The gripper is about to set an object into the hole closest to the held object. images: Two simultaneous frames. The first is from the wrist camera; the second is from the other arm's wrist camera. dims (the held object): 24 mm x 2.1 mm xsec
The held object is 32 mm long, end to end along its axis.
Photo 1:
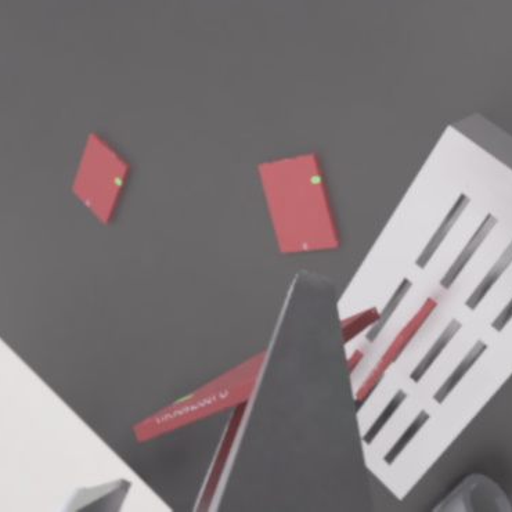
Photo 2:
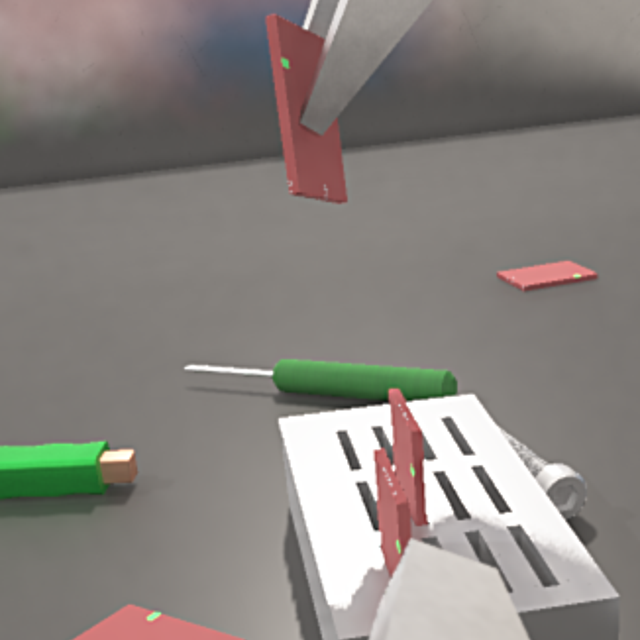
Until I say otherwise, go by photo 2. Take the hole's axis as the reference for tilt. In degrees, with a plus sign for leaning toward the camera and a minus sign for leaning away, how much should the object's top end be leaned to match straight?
+18°
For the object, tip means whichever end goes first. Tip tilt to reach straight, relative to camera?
18° away from the camera.
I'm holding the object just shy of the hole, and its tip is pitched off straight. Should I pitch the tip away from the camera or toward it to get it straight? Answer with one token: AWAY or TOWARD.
AWAY
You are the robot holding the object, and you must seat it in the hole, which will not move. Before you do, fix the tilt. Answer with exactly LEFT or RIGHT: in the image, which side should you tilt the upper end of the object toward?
RIGHT
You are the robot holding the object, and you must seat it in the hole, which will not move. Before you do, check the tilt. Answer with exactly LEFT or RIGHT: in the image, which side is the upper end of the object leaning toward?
LEFT
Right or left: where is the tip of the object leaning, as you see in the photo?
right
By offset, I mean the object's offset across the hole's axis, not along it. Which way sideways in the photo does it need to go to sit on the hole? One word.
right
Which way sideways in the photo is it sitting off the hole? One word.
left
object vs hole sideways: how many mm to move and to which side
1 mm, right
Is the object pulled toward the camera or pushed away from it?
pulled
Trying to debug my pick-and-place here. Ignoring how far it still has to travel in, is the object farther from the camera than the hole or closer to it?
Closer
